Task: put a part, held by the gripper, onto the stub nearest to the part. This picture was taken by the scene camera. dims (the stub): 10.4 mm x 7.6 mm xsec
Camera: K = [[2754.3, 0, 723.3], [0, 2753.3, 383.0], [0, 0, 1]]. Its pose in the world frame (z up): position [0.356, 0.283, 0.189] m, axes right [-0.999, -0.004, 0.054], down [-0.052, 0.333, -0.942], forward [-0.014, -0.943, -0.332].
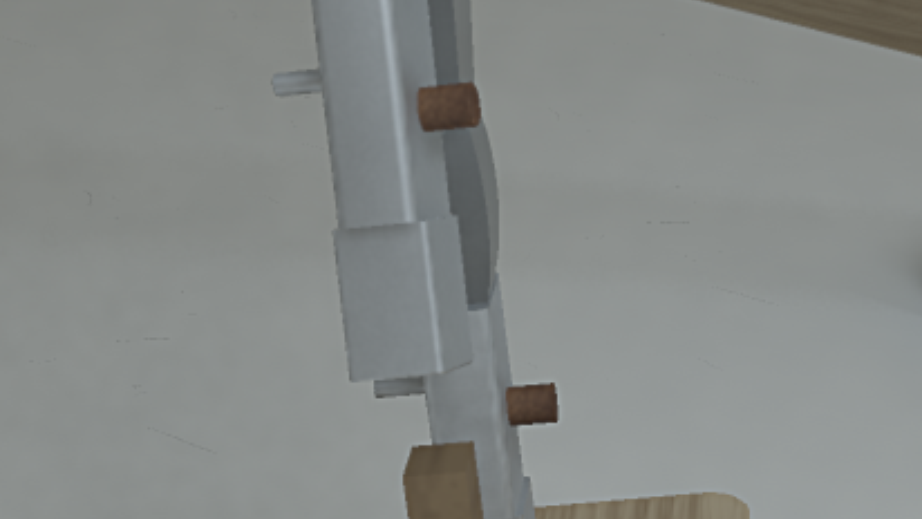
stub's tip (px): [438, 458]
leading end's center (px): [412, 372]
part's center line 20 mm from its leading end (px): [393, 204]
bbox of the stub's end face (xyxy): [402, 440, 473, 477]
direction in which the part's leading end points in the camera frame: [0.10, 0.99, 0.09]
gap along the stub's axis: 11.0 mm
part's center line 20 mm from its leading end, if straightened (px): [390, 211]
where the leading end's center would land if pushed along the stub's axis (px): [424, 458]
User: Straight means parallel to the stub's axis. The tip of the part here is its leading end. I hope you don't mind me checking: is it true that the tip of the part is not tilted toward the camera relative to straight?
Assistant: No
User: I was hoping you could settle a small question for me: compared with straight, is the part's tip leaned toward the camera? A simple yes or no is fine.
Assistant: Yes
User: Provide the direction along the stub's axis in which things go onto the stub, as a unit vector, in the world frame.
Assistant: [-0.15, 0.00, -0.99]
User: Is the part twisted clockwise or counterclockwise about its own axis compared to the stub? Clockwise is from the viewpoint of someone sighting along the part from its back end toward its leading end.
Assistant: clockwise
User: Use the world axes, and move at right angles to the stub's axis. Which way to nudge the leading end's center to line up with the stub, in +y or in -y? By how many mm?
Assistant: 0.6 mm +y
